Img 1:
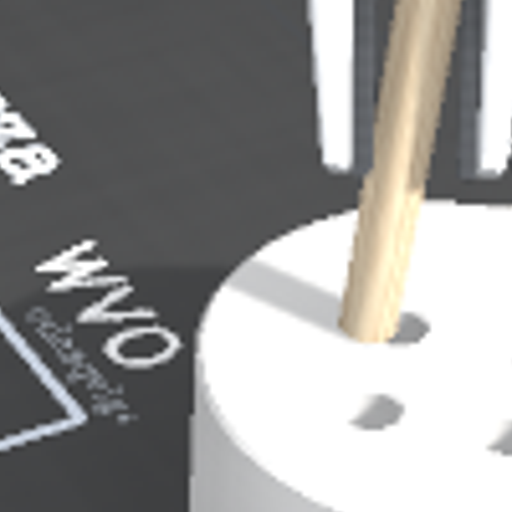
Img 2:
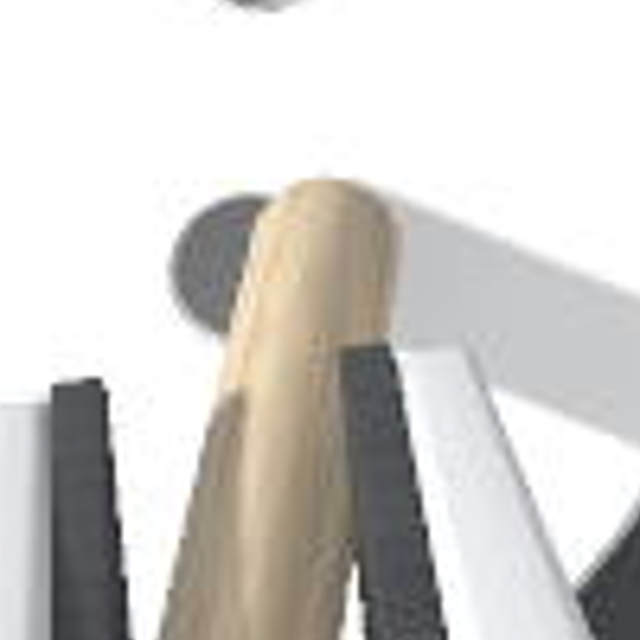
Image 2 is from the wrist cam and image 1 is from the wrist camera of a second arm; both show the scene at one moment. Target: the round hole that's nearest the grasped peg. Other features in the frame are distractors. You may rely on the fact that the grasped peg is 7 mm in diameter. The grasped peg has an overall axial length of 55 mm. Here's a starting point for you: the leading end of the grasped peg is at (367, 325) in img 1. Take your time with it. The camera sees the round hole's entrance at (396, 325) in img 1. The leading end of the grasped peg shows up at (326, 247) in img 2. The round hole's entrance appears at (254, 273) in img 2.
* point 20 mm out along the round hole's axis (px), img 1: (411, 184)
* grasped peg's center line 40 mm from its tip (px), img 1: (422, 35)
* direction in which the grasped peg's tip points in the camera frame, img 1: [-0.12, 0.67, 0.73]
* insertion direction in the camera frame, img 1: [-0.05, 0.68, 0.73]
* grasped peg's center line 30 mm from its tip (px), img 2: (267, 549)
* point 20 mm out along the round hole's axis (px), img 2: (244, 468)
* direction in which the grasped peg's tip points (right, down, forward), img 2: [0.04, -0.18, 0.98]
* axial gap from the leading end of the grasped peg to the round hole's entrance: 0 mm
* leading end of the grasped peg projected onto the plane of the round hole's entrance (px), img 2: (326, 243)
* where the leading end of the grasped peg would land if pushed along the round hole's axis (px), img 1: (366, 328)
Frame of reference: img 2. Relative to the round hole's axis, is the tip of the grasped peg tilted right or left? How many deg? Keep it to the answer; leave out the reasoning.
right, 4 degrees
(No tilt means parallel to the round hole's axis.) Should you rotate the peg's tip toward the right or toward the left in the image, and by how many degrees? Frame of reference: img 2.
Toward the left, 4°
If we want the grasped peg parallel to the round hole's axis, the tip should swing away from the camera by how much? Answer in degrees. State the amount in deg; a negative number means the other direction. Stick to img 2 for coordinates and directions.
0
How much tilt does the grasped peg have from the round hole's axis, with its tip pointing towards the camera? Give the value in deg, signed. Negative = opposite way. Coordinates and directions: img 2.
0
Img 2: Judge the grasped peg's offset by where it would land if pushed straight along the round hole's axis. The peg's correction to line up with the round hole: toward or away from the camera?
Away
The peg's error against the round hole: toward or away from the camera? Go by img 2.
Toward
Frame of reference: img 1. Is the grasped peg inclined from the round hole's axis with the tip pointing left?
yes
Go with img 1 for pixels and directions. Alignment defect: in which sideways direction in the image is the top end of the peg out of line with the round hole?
Right
